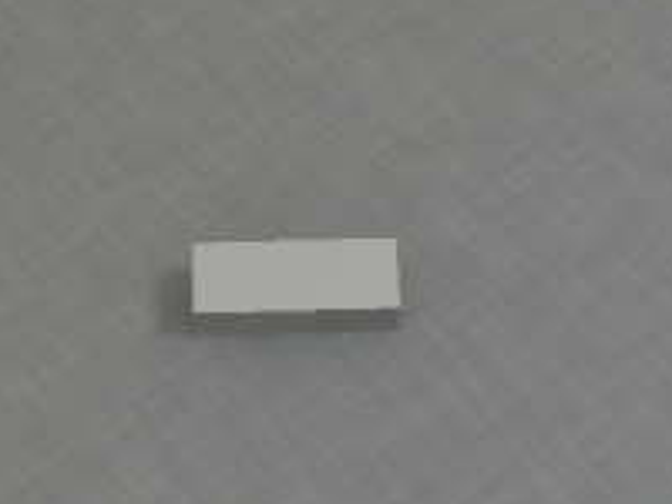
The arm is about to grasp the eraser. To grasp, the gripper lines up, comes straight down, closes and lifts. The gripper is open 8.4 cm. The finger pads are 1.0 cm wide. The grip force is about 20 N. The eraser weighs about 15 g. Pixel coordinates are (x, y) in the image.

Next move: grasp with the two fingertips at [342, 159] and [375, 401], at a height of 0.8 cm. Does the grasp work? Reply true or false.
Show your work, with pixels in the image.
Way in: clear.
The fingers overlap it by 0.5 cm from their tips.
Width at the pads: 2.3 cm
Once gripped, the pads press on it head-on.
Weight: about 15 g
Center of mass: [296, 287], 1.9 cm horizontally from the middle of where it's gripped
The pads can hold that.
Answer: true
